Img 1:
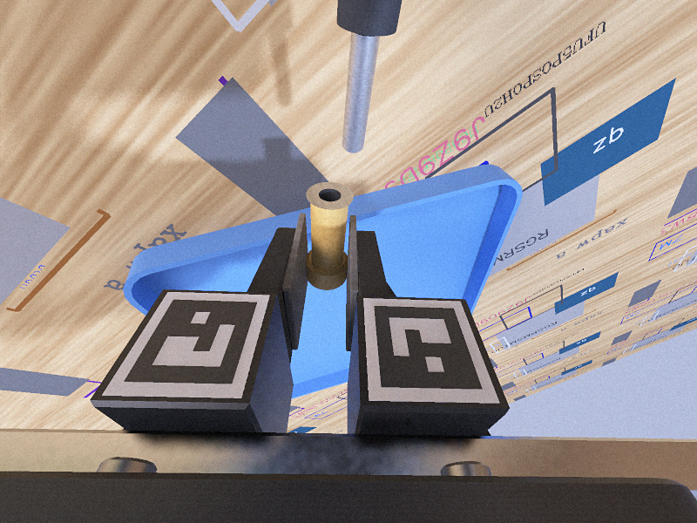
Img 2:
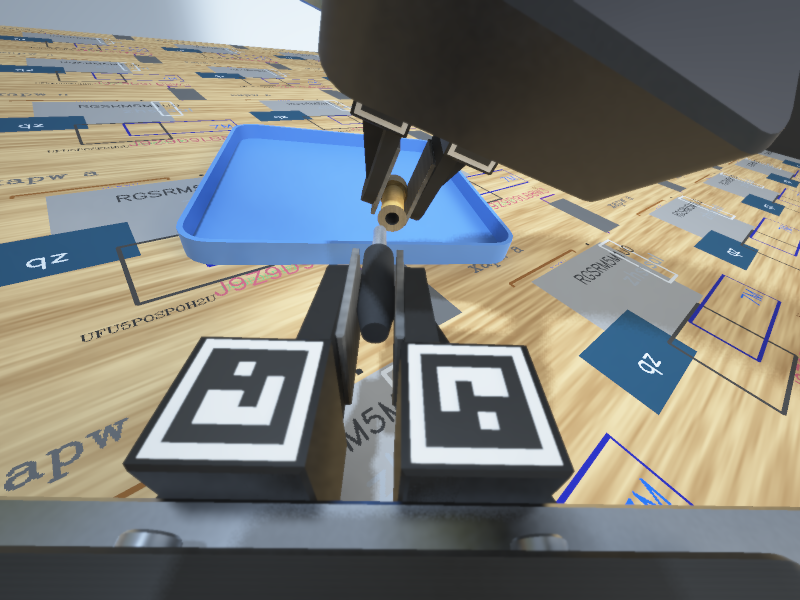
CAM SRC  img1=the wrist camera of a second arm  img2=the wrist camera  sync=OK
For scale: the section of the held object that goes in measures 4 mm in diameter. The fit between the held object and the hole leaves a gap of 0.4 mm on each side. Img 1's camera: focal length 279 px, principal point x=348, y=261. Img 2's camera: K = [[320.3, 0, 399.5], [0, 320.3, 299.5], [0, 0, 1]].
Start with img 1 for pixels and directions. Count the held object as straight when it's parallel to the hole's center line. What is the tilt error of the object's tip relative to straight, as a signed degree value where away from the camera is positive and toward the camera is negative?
+7°
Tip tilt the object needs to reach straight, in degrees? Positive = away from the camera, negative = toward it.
-7°
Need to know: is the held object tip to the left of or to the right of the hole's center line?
right
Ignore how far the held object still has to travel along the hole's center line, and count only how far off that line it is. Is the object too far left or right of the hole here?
right
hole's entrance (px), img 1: x=329, y=195
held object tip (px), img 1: x=352, y=148
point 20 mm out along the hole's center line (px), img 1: x=334, y=87
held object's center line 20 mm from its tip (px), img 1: x=369, y=5
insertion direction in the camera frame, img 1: [-0.08, 0.68, 0.73]
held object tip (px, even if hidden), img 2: x=380, y=230
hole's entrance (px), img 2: x=392, y=218
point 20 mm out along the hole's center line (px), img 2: x=390, y=250
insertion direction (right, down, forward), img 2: [0.00, -0.66, 0.75]
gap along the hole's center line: 10.2 mm
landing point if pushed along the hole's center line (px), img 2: x=381, y=215
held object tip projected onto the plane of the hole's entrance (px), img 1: x=347, y=195
